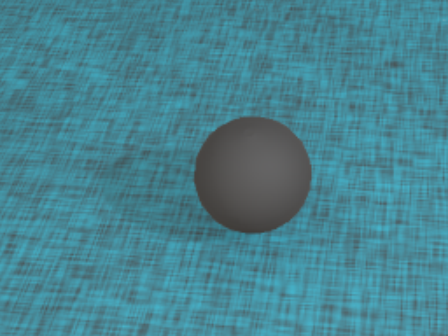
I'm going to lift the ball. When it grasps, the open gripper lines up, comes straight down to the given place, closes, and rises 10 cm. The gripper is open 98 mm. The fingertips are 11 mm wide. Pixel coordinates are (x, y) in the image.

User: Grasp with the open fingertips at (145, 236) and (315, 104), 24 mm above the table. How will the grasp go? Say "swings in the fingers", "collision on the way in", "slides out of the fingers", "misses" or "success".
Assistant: success
